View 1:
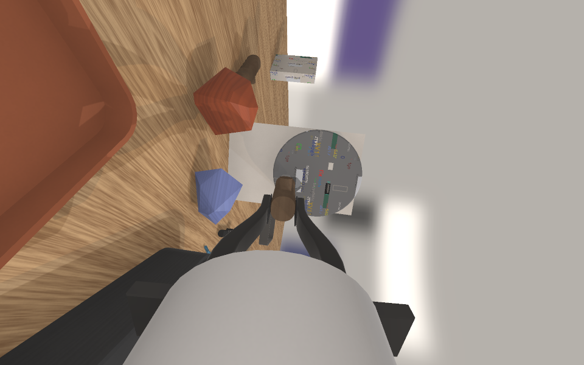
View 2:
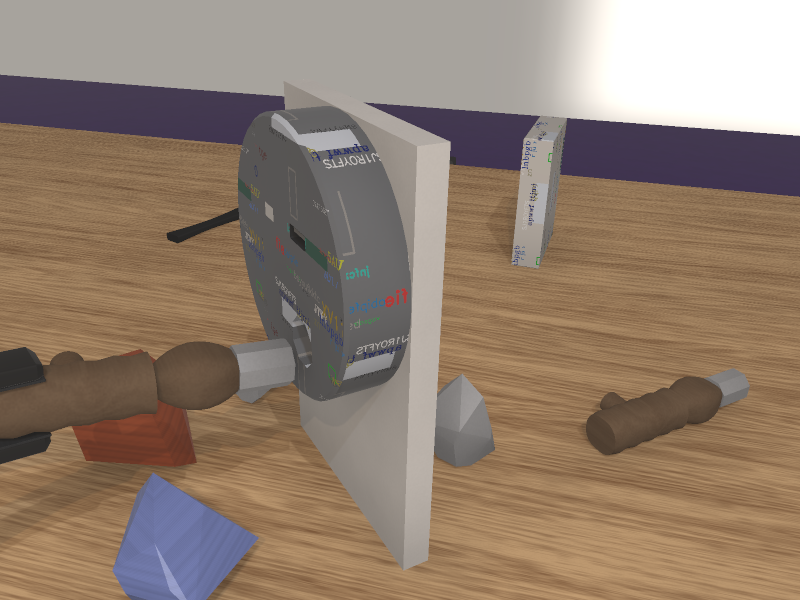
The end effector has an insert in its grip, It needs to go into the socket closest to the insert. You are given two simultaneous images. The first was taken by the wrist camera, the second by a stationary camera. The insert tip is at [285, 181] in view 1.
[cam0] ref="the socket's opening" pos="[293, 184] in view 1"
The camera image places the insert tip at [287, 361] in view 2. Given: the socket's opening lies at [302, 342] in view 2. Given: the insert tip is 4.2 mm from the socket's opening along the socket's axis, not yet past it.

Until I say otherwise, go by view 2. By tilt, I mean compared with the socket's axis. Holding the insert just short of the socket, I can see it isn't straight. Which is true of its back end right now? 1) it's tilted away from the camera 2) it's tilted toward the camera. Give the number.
2

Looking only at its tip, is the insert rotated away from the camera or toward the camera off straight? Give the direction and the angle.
Away from the camera, 2°

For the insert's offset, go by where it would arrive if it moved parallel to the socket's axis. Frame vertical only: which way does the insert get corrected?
Toward the top

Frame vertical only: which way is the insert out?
Toward the bottom

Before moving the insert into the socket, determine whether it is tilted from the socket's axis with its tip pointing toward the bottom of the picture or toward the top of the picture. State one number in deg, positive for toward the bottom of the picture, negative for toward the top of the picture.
+6

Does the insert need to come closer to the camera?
Yes.

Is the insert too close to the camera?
No.

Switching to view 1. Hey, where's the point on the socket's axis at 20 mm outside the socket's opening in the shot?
[291, 189]

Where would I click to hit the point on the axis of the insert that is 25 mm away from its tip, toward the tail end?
[285, 186]

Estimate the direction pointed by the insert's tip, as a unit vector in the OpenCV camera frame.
[-0.01, -0.20, 0.98]

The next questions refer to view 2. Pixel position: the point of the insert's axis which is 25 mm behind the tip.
[215, 372]

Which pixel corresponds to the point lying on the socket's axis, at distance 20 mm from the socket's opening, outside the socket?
[244, 356]

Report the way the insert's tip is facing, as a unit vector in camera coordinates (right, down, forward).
[0.88, -0.11, 0.46]

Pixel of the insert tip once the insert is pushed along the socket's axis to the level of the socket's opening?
[299, 358]

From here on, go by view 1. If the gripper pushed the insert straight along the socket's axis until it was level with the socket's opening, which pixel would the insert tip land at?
[286, 180]

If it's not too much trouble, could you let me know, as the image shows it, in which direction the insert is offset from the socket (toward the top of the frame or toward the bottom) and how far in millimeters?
Toward the top of the frame, 4 mm

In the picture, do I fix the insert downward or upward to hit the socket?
Fix it downward in the picture.
